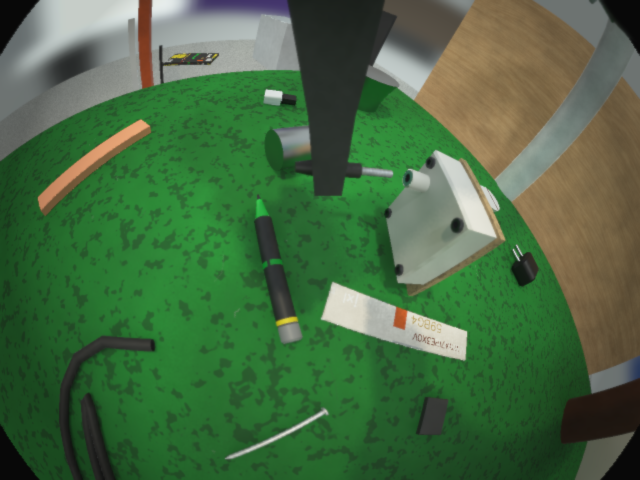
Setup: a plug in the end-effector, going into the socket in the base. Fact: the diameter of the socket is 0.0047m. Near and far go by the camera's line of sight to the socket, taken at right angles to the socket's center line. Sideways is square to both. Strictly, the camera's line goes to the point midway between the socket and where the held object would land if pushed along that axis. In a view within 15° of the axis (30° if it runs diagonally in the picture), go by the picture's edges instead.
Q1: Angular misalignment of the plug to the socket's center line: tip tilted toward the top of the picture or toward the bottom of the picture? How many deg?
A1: 9.1° up
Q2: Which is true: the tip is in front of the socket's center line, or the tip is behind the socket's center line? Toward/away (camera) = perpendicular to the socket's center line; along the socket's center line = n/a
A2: behind
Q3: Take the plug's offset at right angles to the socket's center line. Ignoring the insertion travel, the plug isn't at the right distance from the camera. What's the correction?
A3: Bring it closer to the camera.
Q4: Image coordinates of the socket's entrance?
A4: x=407, y=178
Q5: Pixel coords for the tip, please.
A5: x=391, y=174
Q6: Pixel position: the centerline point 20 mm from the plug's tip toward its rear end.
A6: x=355, y=170
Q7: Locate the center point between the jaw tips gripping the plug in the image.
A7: x=327, y=178
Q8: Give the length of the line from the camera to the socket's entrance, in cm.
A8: 12.0 cm
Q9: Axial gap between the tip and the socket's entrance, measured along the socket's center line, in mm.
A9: 7.4 mm
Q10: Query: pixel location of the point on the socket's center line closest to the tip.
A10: x=395, y=174
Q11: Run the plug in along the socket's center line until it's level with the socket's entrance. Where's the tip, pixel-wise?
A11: x=403, y=177
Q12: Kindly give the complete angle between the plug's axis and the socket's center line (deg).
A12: 9.5
